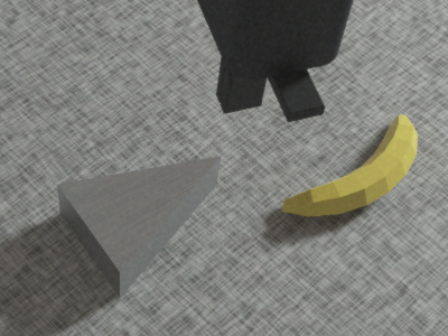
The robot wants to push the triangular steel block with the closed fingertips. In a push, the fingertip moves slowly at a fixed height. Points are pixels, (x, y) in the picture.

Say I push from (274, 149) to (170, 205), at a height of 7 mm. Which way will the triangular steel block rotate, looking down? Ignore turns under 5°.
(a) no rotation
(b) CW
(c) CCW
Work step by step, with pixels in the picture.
In the picture, it goes mostly left.
The center of mass is at (133, 216). Projected to the push's height, it's at (133, 225).
The push's line passes through the center of mass.
Pushing left, through the center of mass, slides it with almost no turn.
Answer: a
